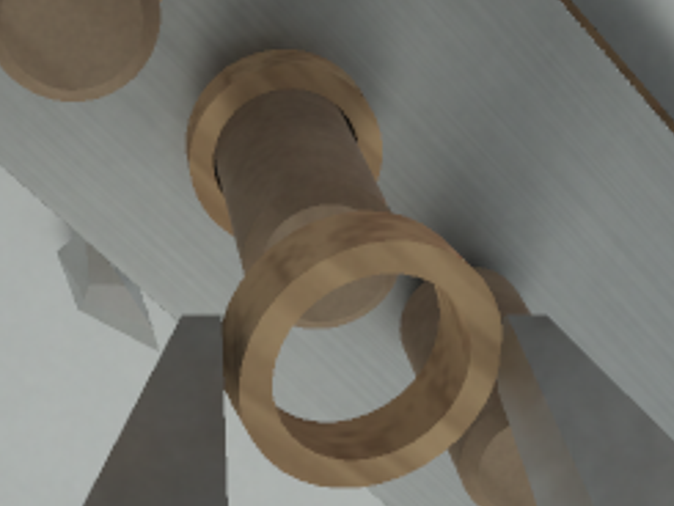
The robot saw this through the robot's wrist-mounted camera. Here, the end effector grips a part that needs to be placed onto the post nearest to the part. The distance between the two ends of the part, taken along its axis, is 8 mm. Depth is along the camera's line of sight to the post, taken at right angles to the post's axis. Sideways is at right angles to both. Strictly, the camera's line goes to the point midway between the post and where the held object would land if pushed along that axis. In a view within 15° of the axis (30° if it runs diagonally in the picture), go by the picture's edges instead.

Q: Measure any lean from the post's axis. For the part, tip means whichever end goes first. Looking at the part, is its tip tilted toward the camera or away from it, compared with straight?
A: toward

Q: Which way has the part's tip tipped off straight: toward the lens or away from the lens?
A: Toward the lens, by 4°.

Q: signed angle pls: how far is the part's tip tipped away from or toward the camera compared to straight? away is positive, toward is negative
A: -4°

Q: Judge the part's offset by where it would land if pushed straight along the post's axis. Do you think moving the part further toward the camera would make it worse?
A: Yes

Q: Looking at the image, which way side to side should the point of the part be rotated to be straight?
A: Right

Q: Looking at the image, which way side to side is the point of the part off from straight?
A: Left

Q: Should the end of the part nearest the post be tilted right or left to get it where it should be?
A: right
